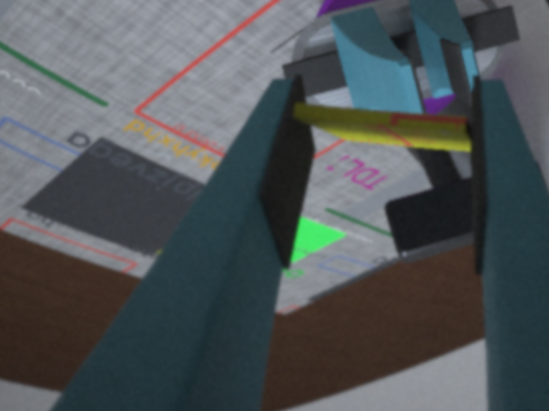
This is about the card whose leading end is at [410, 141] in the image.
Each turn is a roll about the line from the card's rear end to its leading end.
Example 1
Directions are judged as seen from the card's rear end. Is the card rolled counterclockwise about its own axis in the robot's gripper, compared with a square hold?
No

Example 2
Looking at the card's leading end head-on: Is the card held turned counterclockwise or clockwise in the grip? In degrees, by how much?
Counterclockwise, 5 degrees
